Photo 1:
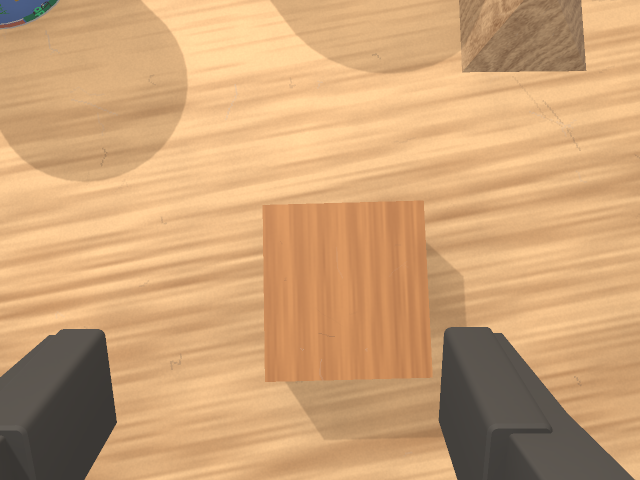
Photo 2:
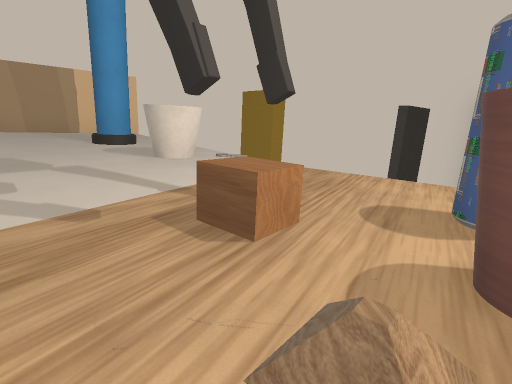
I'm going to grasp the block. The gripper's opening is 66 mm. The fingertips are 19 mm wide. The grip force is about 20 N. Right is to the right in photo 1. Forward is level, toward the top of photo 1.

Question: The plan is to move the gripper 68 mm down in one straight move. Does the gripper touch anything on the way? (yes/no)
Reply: yes

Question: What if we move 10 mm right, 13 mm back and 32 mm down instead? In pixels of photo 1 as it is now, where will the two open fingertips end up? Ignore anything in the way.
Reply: [193, 418] and [455, 417]

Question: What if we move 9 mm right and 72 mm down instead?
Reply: [221, 354] and [425, 353]

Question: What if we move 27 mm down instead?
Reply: [152, 366] and [418, 365]
